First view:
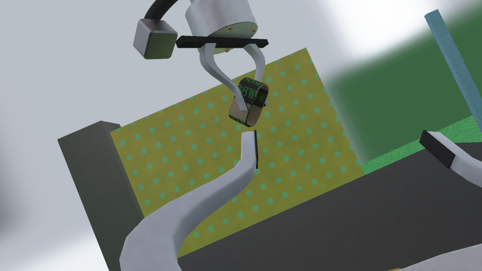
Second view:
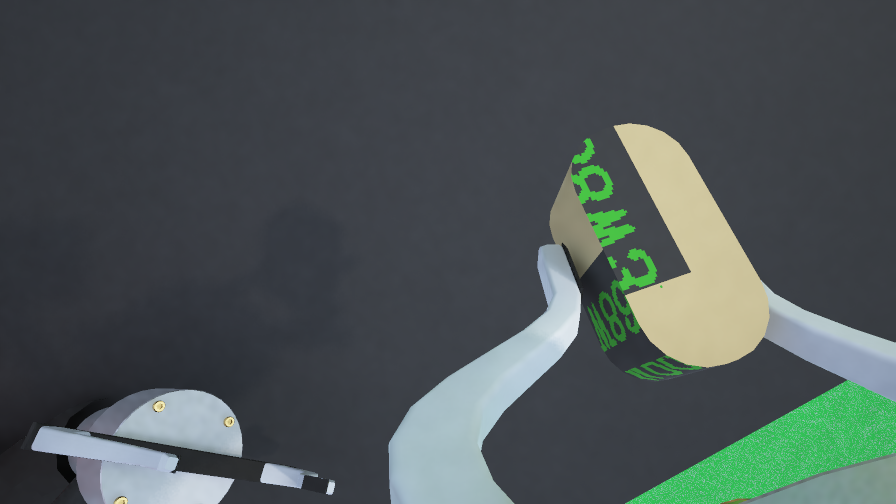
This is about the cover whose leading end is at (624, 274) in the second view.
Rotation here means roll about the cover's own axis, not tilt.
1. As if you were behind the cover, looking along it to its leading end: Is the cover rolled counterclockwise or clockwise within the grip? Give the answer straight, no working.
Counterclockwise

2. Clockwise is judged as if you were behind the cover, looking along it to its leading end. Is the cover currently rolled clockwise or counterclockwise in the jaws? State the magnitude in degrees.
Counterclockwise, 19°

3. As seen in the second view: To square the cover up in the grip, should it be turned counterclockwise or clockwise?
Clockwise
